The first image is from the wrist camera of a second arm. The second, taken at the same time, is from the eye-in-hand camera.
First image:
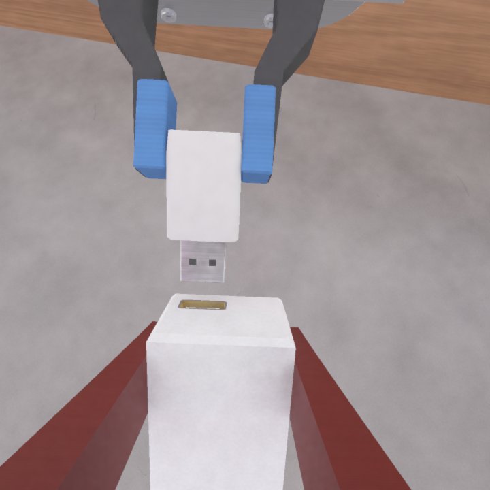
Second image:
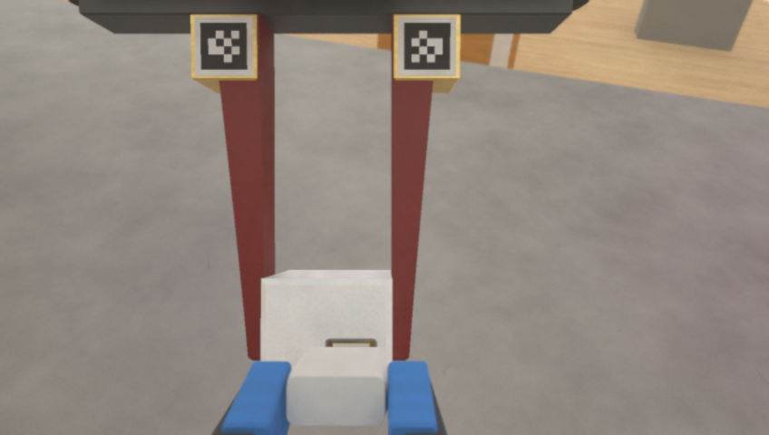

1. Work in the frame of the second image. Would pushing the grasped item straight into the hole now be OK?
Yes. It's lined up and straight, so push it straight in.
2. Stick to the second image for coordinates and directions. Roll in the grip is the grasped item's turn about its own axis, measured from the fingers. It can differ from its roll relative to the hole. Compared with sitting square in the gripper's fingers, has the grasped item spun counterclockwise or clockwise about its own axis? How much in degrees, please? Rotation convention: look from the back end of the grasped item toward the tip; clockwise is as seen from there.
0°
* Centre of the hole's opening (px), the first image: x=202, y=304
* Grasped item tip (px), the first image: x=203, y=279
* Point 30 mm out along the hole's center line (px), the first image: x=204, y=199
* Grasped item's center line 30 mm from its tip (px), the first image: x=205, y=169
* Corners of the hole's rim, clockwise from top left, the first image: x=182, y=300, x=225, y=302, x=224, y=309, x=179, y=307
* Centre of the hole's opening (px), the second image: x=351, y=350
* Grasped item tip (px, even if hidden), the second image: x=349, y=356
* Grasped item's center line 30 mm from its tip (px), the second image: x=339, y=387
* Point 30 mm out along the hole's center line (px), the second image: x=342, y=378
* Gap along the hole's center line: 7.6 mm
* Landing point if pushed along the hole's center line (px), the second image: x=351, y=350
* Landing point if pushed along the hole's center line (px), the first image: x=202, y=304
